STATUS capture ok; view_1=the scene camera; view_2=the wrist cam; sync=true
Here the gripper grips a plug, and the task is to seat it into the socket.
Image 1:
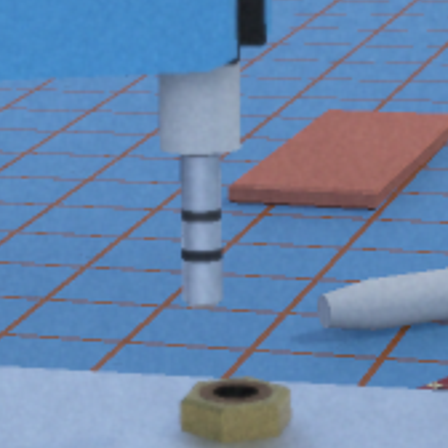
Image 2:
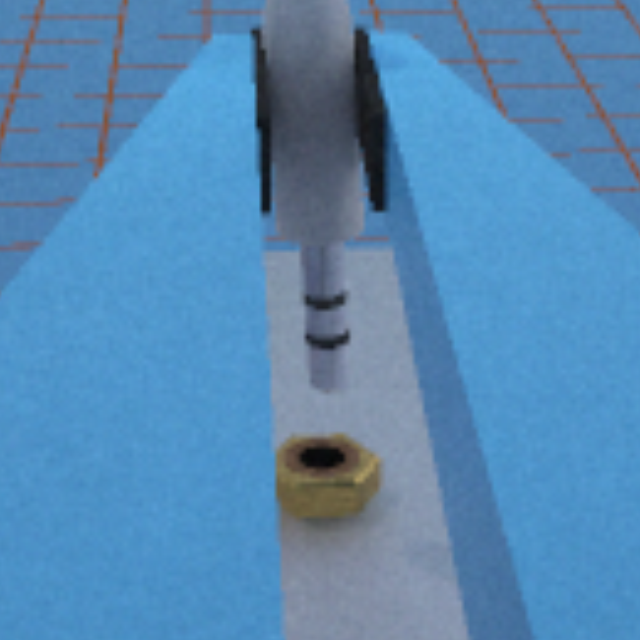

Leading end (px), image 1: (203, 305)
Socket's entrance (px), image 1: (235, 392)
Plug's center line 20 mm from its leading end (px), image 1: (198, 79)
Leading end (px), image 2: (331, 385)
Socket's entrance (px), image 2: (321, 457)
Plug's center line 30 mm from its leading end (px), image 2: (308, 37)
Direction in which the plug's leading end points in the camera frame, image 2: [0.05, 0.95, 0.30]
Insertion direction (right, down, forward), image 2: [-0.01, 0.96, 0.29]
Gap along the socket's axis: 8.0 mm
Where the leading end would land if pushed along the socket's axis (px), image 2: (331, 472)
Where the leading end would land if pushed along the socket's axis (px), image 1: (205, 392)

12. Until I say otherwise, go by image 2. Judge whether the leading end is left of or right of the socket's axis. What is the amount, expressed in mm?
Right, 0.8 mm

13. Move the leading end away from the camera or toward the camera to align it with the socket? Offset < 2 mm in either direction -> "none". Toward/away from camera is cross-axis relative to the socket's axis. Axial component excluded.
Away

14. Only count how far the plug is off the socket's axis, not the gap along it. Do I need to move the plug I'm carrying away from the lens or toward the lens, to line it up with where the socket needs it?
I need to move it away from the lens.
